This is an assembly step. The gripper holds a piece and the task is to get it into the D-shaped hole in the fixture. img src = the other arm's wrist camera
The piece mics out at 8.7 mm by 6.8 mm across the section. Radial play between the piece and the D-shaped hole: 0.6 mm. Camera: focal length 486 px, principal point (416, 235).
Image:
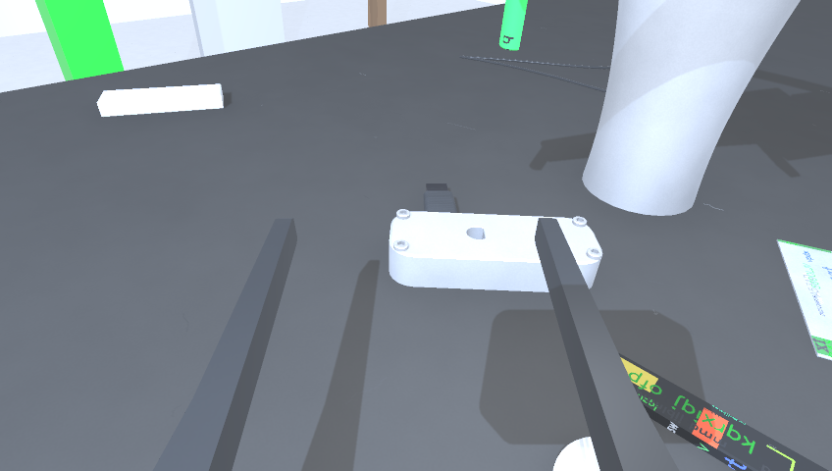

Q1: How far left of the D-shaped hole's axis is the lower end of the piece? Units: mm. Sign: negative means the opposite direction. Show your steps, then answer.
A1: Leading end at (511, 46), D-shaped hole at (477, 232)
Gap along the axis ≈ 82.1 mm
Pushed straight in, it lands at (483, 236)
Its miss has a component of 6.2 px right
Scale that way ≈ 2.23 px/mm
Offset = 6.2 / 2.23 = 2.8 mm
So: -2.8

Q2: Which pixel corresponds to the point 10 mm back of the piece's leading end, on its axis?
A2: (516, 16)

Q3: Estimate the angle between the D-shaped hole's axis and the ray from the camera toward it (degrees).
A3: 56

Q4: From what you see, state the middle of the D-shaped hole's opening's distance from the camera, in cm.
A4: 22.3 cm

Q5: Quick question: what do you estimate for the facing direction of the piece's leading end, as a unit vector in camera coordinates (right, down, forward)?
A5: [-0.04, 0.75, 0.66]
